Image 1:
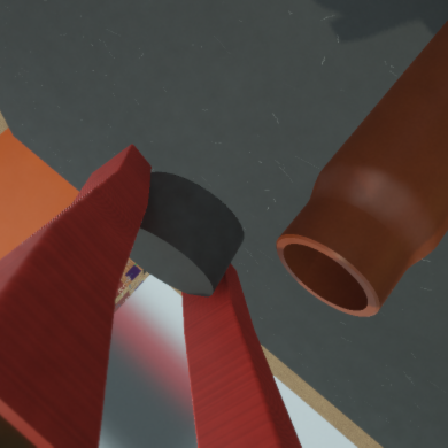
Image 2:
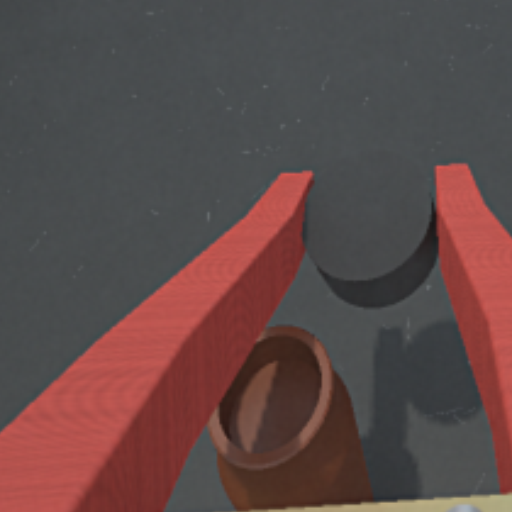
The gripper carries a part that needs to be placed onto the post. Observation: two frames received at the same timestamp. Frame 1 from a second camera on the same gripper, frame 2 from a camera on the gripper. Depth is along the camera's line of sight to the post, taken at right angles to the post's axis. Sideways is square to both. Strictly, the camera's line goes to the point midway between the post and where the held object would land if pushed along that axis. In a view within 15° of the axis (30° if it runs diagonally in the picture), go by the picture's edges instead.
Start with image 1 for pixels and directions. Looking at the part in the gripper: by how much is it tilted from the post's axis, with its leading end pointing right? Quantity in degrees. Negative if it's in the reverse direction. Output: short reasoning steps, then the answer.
Leading end at (192, 210)
10 mm back along its center line: (173, 238)
If it were straight, that would be at (168, 235)
The difference has a component of 6.0 px right
At about 3.63 px/mm, that's 6.0 / 3.63 = 1.7 mm
Its rear end leans asin(1.7 / 10) = 10° that way, so its leading end points left
Answer: -10

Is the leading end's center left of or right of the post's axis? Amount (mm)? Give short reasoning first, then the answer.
Leading end at (192, 210), post at (323, 277)
Gap along the axis ≈ 2.9 mm
Pushed straight on, it lands at (198, 203)
Its miss has a component of 141.7 px left
Scale that way ≈ 3.9 px/mm
Offset = 141.7 / 3.9 = 36.3 mm
Answer: left, 36.3 mm

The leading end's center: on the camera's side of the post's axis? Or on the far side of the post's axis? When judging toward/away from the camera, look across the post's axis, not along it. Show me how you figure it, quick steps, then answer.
Image 1: leading end at (192, 210), post at (323, 277)
Image 2: leading end at (379, 240), post at (270, 390)
Let g be the gap along the axis, d the offset away from image 1's camera, and s the offset to the right in image 1
s ≈ -36.3 mm
In image 1 it looks 6.8 mm out along the axis: 0.92 g + 0.39 d + 0.06 s = 6.8
In image 2 it looks 14.8 mm out along the axis: 0.41 g + 0.91 d + 0.03 s = 14.8
Solving: g = 2.9 mm, d = 16.1 mm
Answer: far side

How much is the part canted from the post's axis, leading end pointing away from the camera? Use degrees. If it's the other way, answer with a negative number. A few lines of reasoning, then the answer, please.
Leading end at (192, 210)
10 mm back along its center line: (173, 238)
If it were straight, that would be at (168, 235)
The difference has a component of 0.5 px towards the camera
At about 1.1 px/mm, that's 0.5 / 1.1 = 0.5 mm
Its rear end leans asin(0.5 / 10) = 3° that way, so its leading end points away from the camera
Answer: 3
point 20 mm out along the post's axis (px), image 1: (274, 342)
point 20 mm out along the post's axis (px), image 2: (254, 347)
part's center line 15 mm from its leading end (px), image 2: (368, 214)
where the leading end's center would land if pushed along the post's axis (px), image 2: (380, 247)

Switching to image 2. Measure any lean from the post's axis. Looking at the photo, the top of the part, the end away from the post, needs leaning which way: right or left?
right
